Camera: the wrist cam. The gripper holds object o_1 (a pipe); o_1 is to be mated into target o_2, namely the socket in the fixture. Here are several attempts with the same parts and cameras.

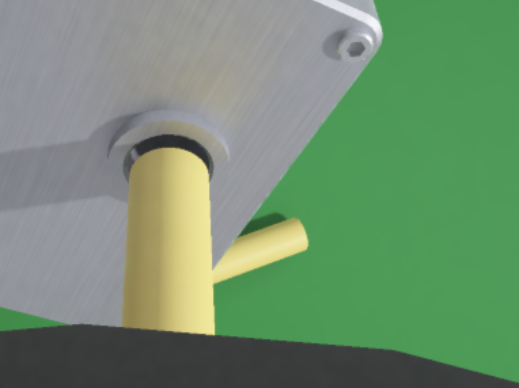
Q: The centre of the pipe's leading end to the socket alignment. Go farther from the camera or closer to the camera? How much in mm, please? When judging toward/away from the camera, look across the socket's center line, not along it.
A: 0.1 mm farther
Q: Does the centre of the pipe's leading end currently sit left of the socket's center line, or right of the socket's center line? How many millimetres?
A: 0.2 mm right
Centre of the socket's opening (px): x=168, y=169
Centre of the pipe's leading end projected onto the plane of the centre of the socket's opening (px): x=169, y=168
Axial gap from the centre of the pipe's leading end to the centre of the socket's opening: 2.8 mm

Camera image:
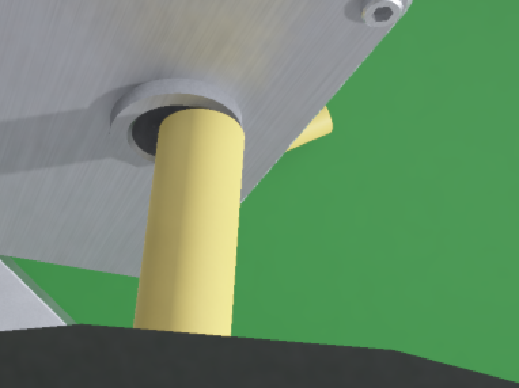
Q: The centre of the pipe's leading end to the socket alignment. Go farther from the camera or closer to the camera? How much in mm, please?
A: 1.4 mm farther
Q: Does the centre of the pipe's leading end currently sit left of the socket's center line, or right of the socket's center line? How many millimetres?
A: 4.8 mm right
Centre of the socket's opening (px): x=176, y=137
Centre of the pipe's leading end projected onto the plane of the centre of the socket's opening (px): x=201, y=131
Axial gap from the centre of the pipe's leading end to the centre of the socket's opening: 1.0 mm

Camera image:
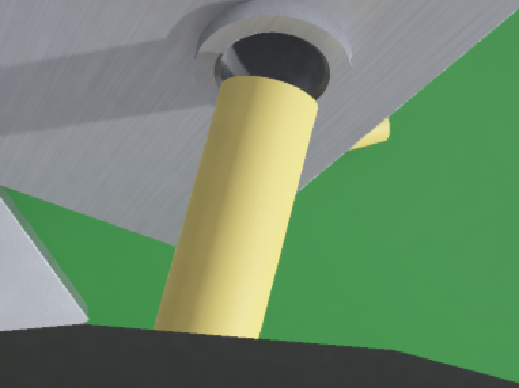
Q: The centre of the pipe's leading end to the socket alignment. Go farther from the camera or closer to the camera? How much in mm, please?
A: 1.9 mm closer
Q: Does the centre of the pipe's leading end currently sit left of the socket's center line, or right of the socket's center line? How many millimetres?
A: 0.1 mm left
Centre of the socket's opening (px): x=271, y=75
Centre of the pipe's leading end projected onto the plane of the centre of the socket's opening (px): x=269, y=83
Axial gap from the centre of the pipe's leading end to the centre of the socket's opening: 3.2 mm

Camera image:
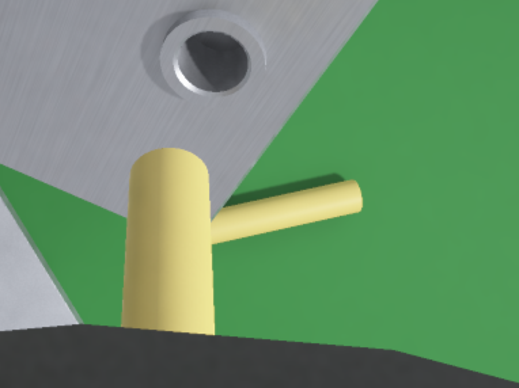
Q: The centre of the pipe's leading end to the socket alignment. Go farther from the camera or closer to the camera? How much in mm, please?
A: 0.3 mm farther
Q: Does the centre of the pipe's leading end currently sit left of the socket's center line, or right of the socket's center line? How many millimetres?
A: 3.4 mm left
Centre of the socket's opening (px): x=212, y=64
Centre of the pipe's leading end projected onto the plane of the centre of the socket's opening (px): x=198, y=60
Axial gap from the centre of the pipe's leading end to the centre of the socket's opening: 41.5 mm
